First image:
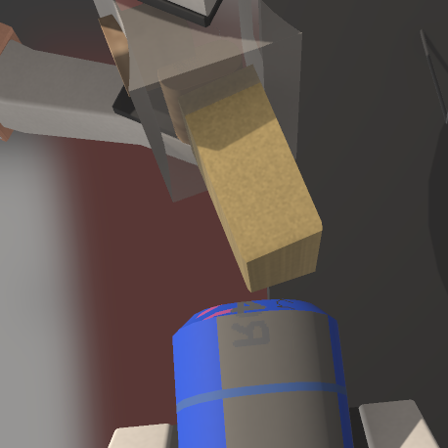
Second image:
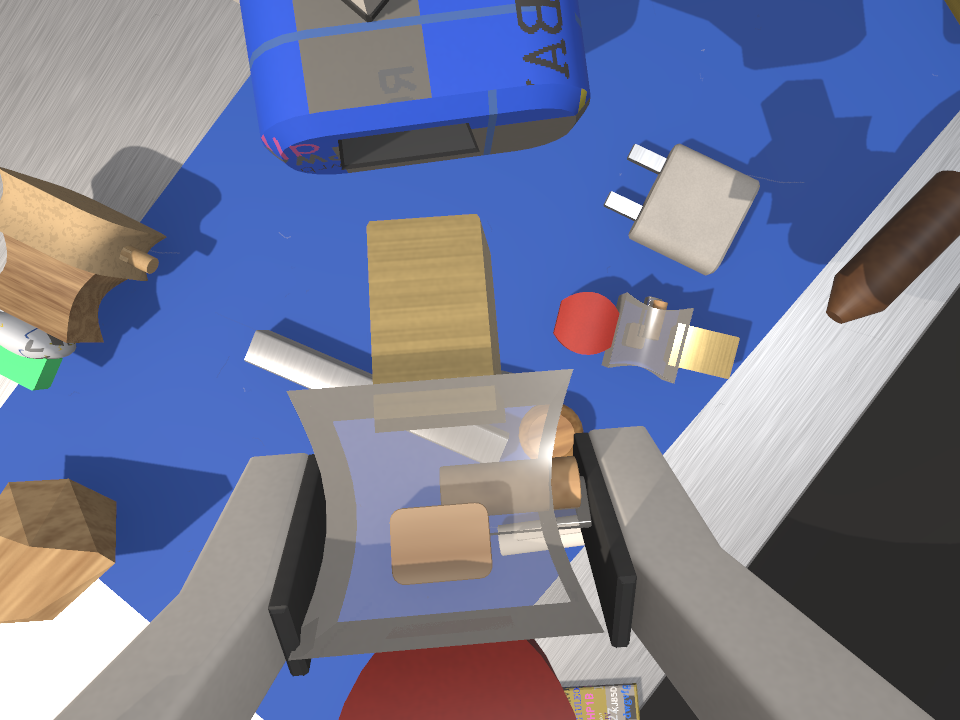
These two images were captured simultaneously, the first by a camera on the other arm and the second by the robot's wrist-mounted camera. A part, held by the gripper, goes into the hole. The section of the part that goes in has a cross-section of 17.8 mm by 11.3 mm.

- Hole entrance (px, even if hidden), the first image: [257, 339]
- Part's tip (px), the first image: [283, 265]
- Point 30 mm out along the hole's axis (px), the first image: [240, 148]
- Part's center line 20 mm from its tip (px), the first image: [234, 146]
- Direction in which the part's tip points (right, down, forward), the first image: [0.38, 0.91, -0.17]
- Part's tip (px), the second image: [426, 235]
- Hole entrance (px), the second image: [407, 147]
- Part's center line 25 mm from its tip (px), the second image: [438, 416]
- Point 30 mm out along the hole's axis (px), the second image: [440, 377]
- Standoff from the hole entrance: 10.7 mm
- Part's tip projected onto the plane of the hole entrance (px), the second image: [415, 156]
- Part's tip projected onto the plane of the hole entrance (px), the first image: [291, 337]

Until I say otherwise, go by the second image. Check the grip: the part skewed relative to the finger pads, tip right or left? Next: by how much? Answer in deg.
0°

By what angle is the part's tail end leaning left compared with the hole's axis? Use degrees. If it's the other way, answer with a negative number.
4

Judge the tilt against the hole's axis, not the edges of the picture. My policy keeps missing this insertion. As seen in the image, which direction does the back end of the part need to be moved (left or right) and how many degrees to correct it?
Right, 4 degrees

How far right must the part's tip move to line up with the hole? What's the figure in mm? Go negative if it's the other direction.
-0.8

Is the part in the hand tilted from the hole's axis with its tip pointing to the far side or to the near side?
Far side

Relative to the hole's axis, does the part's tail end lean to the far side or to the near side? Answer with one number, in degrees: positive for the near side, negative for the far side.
16

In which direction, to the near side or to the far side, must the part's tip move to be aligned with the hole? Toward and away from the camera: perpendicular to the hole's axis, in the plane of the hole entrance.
Near side

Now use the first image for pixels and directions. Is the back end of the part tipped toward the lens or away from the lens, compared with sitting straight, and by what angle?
Toward the lens, 4°
